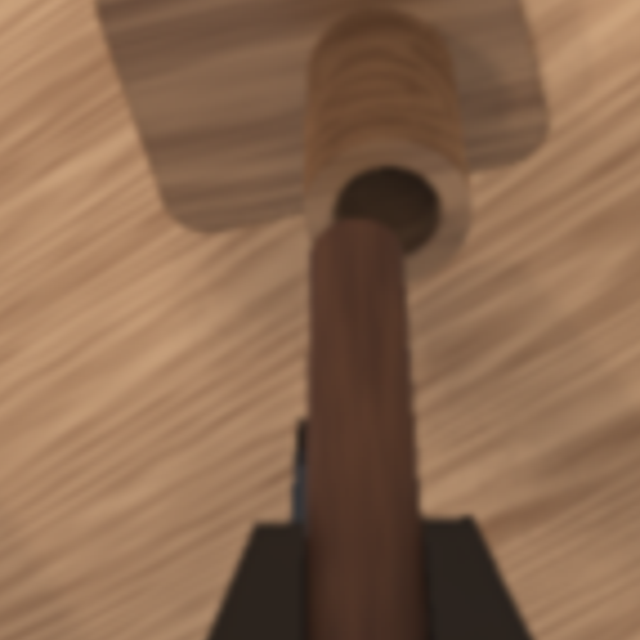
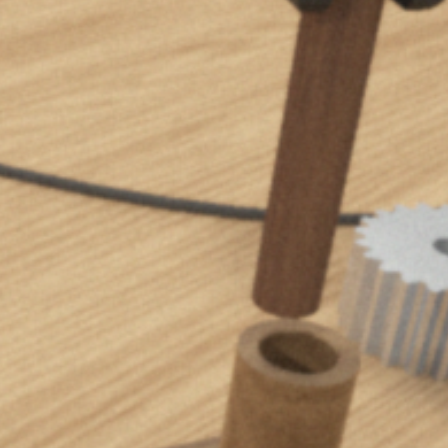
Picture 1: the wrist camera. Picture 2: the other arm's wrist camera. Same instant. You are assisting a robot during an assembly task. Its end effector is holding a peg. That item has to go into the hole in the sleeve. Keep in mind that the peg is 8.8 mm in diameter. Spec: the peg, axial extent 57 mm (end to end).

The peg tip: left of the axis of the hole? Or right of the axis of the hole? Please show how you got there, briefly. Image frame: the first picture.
Tip at [356, 259], hole at [388, 214]
Gap along the axis ≈ 7.9 mm
Pushed straight in, it lands at [355, 214]
Its miss has a component of 33.1 px left
Scale that way ≈ 10.5 px/mm
Offset = 33.1 / 10.5 = 3.2 mm
Answer: Left
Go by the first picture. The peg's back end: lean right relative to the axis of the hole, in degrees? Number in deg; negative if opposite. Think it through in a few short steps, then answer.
Tip at [356, 259]
30 mm back along its center line: [362, 463]
If it were straight, that would be at [362, 463]
The difference has a component of 0.0 px right
At about 12.8 px/mm, that's 0.0 / 12.8 = 0.0 mm
Its back end leans asin(0.0 / 30) = 0° that way
Answer: 0
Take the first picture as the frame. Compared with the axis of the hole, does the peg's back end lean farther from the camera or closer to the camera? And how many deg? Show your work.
If it were straight, the peg would be seen about 33° from end-on
It's seen about 33° from end-on
Its back end leans 33 - 33 = 0°
Answer: 0 degrees
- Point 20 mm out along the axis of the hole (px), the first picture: [395, 333]
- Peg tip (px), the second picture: [285, 300]
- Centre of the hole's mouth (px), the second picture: [298, 350]
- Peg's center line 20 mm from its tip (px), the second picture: [313, 157]
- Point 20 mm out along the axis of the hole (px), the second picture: [326, 215]
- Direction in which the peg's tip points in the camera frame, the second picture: [-0.02, 0.83, 0.56]
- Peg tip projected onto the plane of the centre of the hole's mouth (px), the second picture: [275, 351]
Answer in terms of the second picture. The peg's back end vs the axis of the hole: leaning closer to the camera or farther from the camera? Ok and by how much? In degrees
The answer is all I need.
0 degrees
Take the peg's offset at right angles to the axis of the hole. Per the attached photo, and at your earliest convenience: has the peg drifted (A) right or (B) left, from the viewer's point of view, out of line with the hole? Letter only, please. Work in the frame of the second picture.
B
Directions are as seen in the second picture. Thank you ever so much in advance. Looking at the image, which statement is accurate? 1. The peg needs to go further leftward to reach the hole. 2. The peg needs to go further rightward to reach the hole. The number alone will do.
2
